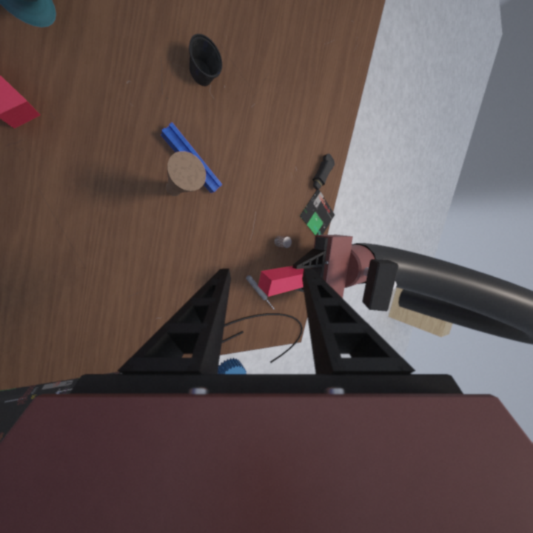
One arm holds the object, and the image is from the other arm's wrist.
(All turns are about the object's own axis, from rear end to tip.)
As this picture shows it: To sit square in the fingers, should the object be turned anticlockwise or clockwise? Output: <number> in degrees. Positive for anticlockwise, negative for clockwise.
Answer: 15
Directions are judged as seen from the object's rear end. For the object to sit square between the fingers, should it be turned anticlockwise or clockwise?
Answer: clockwise
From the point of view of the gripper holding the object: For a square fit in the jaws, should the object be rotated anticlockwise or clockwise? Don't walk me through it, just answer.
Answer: clockwise
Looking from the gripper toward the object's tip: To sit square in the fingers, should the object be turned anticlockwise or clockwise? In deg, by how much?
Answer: 15° clockwise
